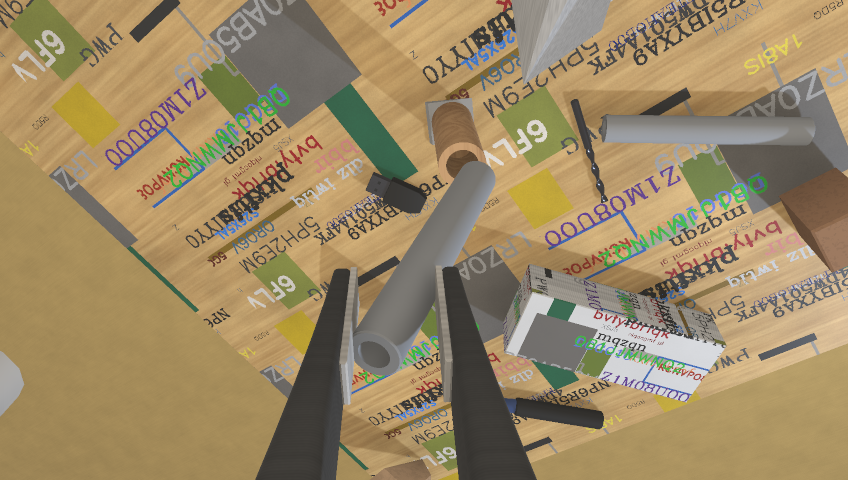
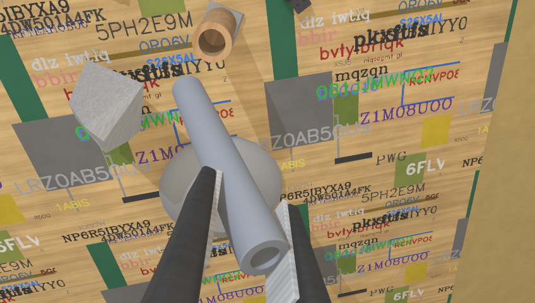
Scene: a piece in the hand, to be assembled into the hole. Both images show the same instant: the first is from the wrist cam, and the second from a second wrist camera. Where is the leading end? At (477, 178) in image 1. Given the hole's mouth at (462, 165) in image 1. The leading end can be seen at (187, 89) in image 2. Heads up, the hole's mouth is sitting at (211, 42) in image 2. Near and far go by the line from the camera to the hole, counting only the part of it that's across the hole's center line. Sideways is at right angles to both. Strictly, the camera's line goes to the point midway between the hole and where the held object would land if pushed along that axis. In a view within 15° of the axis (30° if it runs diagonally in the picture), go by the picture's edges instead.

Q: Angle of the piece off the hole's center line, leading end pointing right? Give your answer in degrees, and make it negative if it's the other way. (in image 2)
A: -21

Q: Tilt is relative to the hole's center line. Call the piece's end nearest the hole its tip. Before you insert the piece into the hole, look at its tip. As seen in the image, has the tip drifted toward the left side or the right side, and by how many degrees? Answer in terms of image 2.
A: The left side, 21 degrees

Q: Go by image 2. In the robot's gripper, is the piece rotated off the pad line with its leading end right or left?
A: Left

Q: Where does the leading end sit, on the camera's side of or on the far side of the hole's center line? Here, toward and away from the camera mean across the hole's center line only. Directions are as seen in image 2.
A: Far side

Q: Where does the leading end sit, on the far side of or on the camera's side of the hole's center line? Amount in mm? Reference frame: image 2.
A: Far side, 14 mm
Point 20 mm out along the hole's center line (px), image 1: (466, 182)
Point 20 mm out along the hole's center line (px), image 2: (208, 51)
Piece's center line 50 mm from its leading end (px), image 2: (213, 146)
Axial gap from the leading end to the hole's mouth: 47 mm
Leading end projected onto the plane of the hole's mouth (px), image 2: (200, 63)
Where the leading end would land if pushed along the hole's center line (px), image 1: (465, 136)

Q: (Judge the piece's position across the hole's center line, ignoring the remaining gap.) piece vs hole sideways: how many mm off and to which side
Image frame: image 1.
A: 5 mm, right

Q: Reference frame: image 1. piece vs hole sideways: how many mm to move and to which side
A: 5 mm, left
